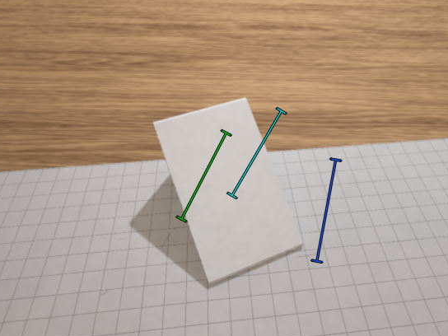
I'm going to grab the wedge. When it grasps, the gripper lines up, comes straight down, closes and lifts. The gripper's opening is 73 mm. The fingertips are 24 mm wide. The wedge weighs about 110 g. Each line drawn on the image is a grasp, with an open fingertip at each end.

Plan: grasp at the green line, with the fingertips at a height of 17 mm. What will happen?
A finger hits the wedge on the way in.
